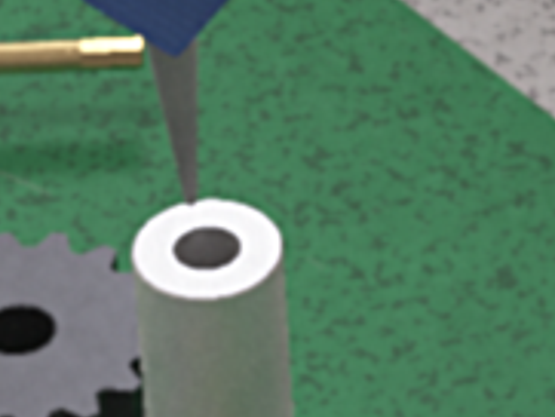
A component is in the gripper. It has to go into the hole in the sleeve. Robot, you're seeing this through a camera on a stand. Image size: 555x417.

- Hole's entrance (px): [207, 248]
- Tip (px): [191, 201]
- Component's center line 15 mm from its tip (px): [182, 129]
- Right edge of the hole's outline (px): [242, 245]
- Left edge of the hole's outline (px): [171, 251]
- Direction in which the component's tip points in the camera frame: [0.04, 0.66, 0.75]
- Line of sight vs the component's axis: 39°
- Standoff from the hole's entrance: 7.8 mm
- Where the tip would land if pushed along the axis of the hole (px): [194, 246]
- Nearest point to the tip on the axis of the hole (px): [203, 203]
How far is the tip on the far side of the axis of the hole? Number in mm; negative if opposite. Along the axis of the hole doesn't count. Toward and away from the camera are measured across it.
0.6
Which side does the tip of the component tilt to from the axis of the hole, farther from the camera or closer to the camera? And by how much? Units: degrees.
11° farther
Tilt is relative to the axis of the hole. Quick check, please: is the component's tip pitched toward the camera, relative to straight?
No
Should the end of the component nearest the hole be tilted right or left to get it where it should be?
left
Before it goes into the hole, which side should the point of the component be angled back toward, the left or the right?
It should be angled back toward the left.
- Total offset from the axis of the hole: 1.7 mm
